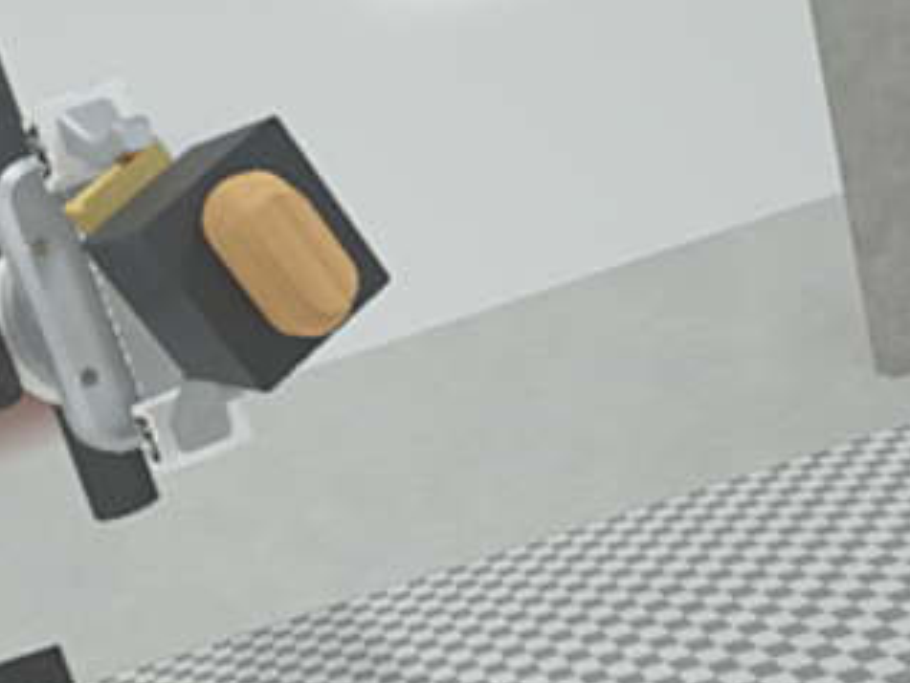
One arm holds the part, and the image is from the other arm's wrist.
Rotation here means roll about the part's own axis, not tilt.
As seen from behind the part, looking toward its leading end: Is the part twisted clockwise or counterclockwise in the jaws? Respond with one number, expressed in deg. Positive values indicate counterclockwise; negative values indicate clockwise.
-20

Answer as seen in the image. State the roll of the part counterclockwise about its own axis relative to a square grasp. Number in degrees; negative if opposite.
20

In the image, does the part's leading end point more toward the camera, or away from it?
Toward

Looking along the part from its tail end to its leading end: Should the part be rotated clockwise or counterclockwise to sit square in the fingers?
Counterclockwise

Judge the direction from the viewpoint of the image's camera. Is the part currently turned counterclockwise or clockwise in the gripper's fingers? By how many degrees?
20 degrees counterclockwise
